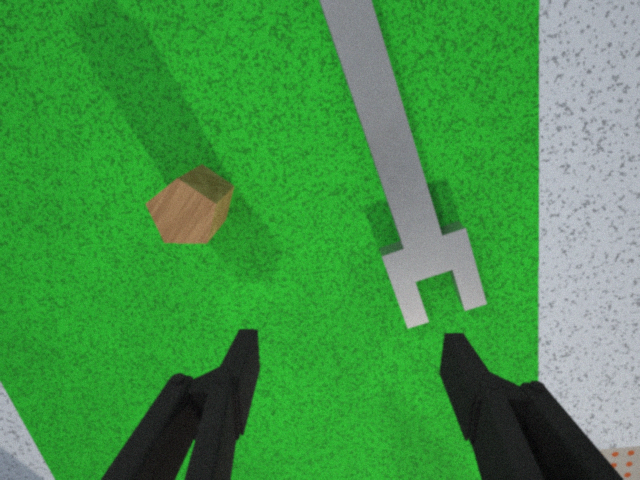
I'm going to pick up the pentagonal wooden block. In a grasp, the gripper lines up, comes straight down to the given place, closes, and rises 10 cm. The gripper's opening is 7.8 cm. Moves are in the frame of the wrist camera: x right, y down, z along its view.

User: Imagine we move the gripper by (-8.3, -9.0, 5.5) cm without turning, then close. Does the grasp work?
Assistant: No.
